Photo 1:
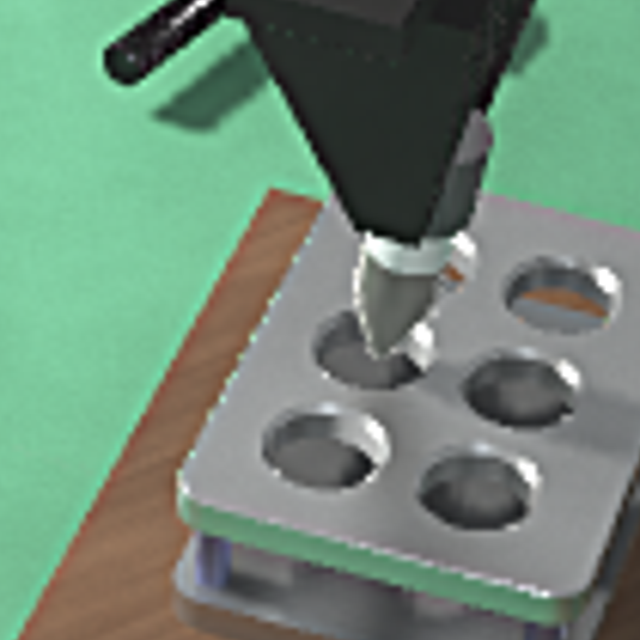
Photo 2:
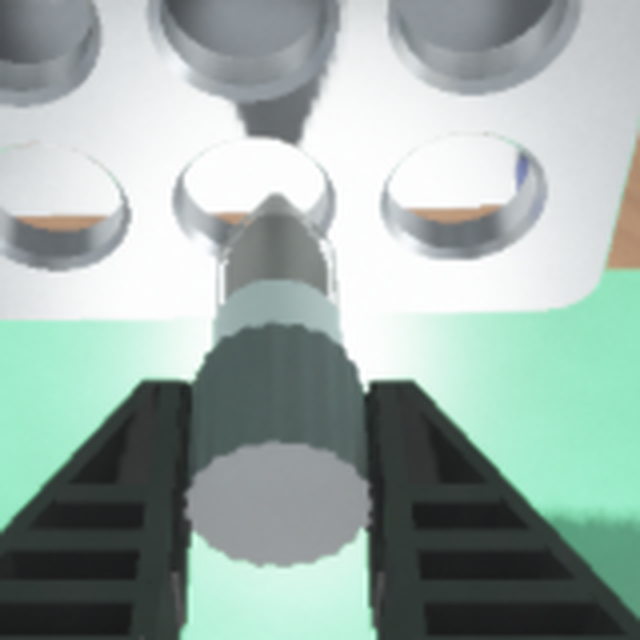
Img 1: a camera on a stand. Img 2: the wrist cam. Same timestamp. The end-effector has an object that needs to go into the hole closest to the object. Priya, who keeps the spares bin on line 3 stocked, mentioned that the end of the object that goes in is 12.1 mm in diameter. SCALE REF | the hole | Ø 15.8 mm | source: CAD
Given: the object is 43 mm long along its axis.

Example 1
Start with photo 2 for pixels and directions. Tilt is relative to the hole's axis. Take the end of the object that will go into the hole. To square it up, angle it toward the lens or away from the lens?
Toward the lens
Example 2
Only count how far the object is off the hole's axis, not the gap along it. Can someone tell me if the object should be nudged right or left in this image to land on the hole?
It should be nudged left.
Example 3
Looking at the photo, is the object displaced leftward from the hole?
No
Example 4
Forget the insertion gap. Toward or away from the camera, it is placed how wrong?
Too much toward the camera
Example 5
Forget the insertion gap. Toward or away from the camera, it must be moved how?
Away from the camera
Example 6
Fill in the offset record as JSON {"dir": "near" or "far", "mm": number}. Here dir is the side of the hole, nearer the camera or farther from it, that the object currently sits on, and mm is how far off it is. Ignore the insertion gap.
{"dir": "near", "mm": 1.9}
